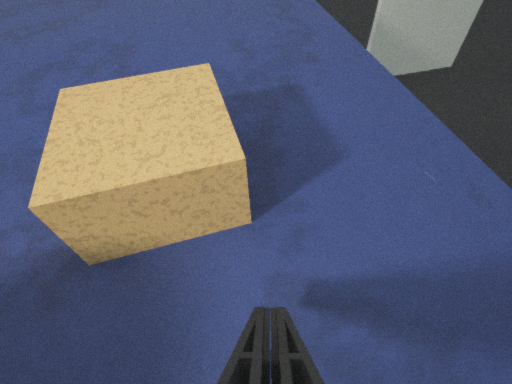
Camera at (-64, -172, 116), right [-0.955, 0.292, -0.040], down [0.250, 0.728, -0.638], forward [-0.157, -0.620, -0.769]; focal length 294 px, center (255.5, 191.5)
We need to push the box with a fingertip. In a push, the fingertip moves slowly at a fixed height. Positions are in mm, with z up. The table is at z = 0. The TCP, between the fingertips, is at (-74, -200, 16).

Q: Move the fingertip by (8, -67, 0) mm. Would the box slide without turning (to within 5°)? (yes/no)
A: no

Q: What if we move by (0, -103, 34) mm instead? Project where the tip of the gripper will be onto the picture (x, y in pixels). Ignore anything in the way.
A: (197, 71)

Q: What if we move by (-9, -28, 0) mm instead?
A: (269, 240)

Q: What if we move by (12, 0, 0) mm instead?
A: (236, 329)
